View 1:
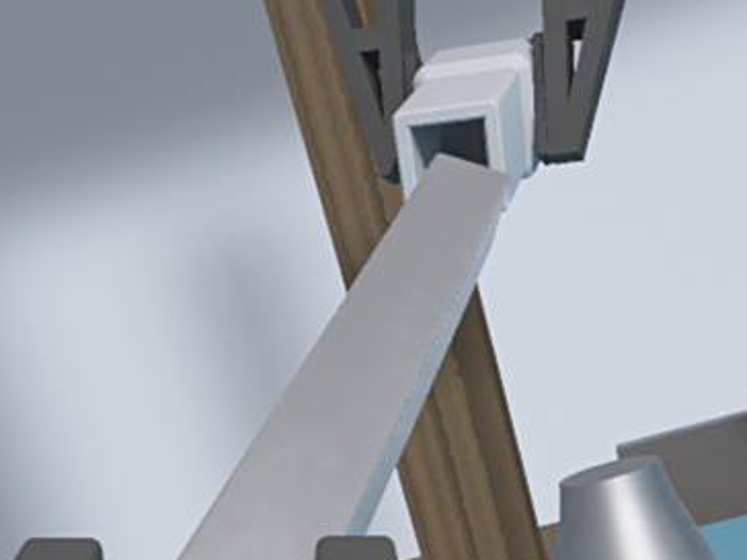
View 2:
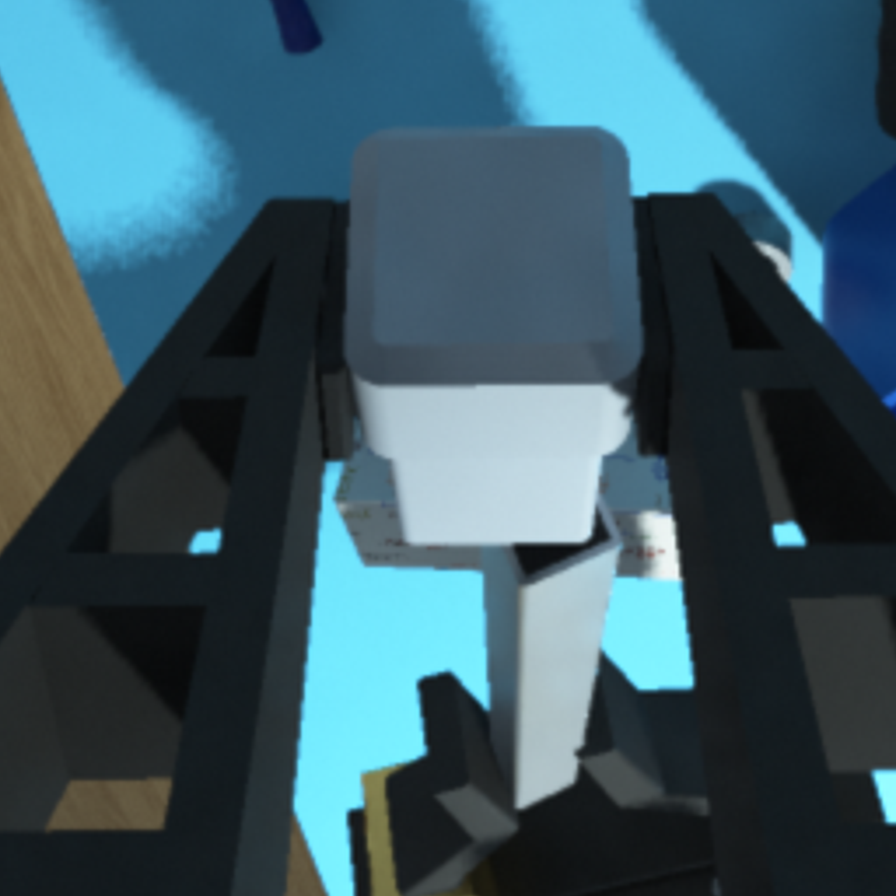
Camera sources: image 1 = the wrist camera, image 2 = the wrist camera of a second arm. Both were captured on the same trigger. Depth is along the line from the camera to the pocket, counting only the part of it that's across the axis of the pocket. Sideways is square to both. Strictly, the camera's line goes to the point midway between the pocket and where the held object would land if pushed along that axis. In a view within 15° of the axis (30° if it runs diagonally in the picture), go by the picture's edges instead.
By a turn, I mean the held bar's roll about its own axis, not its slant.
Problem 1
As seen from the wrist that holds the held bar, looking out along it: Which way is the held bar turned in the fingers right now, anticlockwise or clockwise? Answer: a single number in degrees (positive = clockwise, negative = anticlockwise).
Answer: 13
